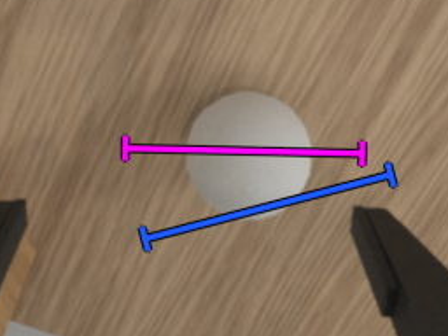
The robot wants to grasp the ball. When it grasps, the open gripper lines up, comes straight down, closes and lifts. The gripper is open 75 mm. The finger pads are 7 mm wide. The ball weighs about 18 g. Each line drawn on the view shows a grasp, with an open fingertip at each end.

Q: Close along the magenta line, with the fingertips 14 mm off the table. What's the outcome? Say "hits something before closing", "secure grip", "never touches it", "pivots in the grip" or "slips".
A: secure grip
